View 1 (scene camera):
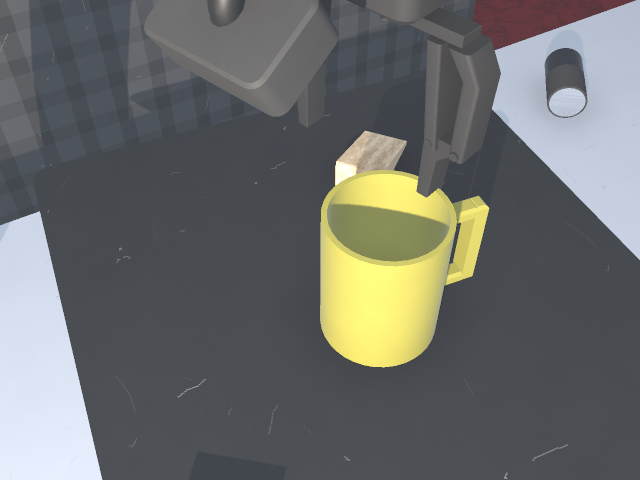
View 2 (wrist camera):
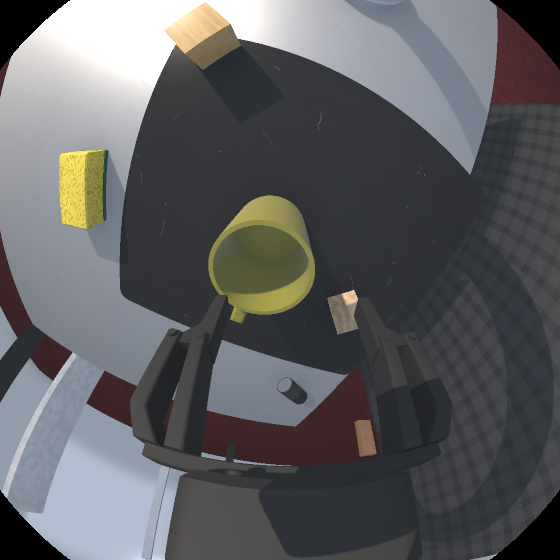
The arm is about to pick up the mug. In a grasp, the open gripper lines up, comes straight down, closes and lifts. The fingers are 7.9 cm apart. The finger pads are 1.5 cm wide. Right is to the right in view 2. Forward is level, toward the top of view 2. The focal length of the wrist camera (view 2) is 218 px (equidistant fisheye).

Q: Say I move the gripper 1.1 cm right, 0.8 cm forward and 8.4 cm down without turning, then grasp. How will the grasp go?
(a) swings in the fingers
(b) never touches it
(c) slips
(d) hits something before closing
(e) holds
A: e

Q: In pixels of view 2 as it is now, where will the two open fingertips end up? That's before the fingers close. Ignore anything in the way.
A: (260, 242) and (345, 244)

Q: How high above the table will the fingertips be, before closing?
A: 4.4 cm

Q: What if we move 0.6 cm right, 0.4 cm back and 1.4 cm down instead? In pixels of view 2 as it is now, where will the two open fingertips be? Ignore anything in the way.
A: (243, 297) and (358, 298)
